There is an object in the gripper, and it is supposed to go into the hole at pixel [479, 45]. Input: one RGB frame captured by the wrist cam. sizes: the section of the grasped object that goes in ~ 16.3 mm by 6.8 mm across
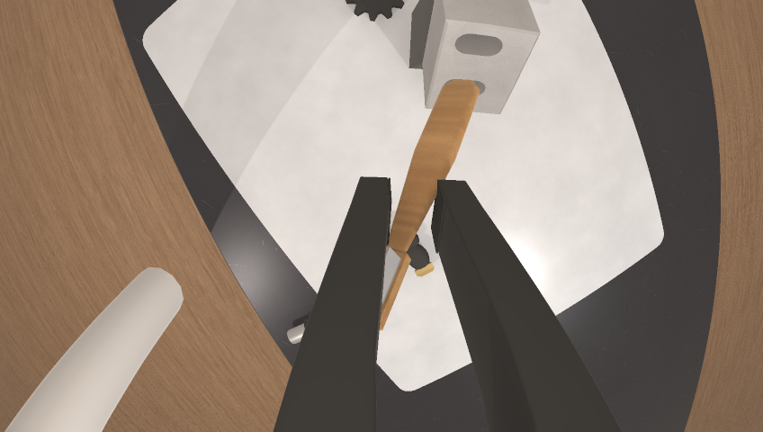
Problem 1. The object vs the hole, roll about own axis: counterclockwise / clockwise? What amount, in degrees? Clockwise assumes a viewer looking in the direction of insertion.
29° counterclockwise

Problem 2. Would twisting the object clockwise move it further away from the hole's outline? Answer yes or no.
No

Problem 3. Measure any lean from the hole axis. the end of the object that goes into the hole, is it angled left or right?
right

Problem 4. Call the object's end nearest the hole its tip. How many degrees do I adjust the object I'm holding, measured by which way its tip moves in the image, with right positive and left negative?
-20°

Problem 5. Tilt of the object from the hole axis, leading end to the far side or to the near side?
far side

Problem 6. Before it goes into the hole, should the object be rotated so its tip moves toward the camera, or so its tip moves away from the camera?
It should be rotated so its tip moves toward the camera.

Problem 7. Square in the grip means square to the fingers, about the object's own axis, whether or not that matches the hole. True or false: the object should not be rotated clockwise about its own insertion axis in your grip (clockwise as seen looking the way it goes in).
False

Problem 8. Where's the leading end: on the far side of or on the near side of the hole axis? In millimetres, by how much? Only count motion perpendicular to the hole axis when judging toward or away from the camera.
6.3 mm to the near side

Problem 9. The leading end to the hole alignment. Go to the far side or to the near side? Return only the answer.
far side

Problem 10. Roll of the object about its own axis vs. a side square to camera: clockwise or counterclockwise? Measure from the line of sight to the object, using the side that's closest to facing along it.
counterclockwise

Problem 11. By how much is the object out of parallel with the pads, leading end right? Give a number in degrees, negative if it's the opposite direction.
21
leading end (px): [463, 83]
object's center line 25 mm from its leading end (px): [445, 127]
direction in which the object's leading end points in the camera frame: [0.37, -0.86, 0.36]

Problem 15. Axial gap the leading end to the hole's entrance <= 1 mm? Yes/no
no
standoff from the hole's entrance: 28.0 mm
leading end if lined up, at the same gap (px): [487, 89]
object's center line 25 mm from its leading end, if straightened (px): [469, 132]
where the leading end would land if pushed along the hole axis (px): [456, 38]
